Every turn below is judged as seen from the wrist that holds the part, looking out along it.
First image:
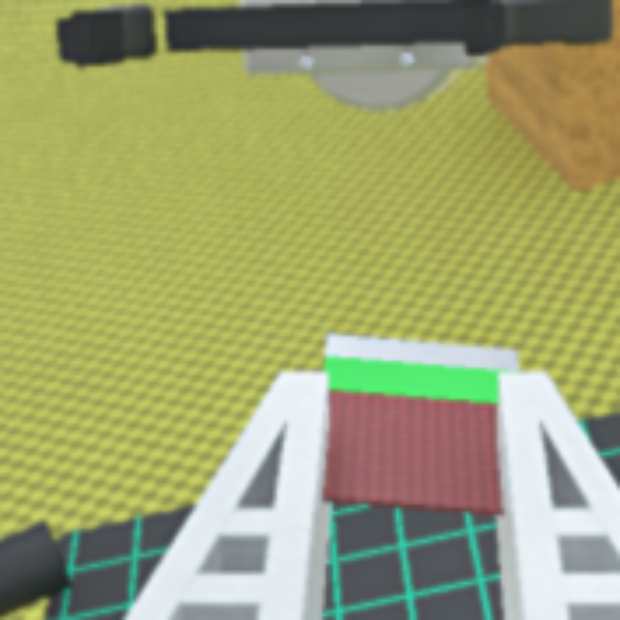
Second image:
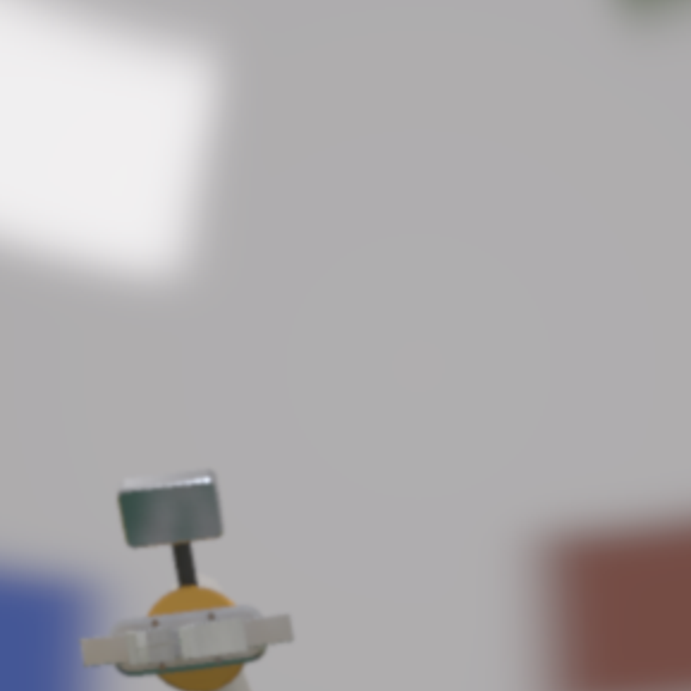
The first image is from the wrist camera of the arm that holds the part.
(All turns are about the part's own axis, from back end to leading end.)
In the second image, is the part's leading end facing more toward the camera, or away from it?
Toward

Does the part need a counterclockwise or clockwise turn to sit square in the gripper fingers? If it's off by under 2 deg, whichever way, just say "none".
Counterclockwise

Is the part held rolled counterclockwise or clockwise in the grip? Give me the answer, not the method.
Clockwise
